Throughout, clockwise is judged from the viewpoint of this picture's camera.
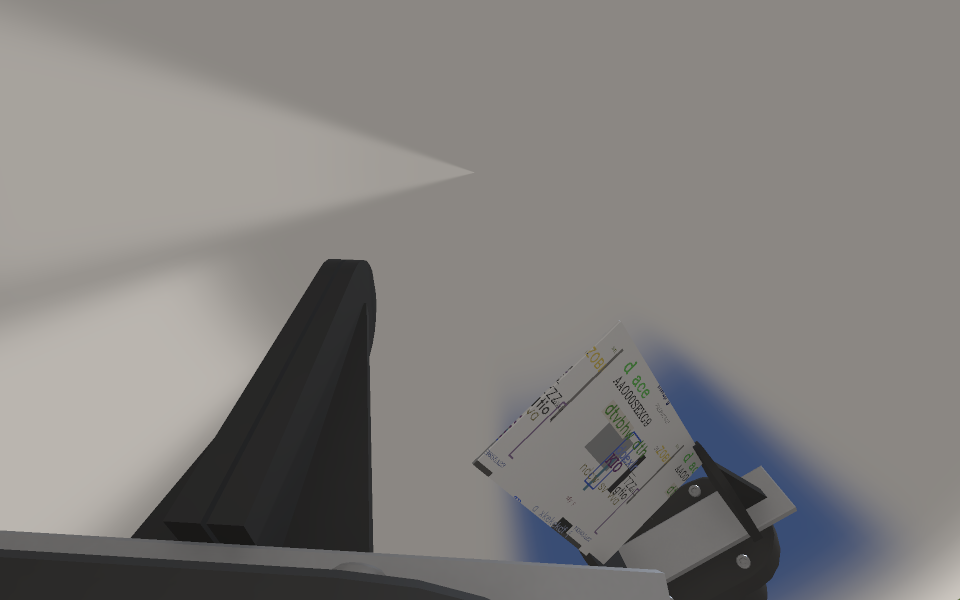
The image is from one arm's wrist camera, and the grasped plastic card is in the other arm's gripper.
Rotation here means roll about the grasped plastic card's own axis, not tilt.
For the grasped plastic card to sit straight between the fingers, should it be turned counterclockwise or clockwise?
clockwise
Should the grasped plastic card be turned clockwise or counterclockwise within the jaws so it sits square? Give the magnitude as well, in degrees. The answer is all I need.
clockwise, 15°
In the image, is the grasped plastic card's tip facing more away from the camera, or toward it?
toward
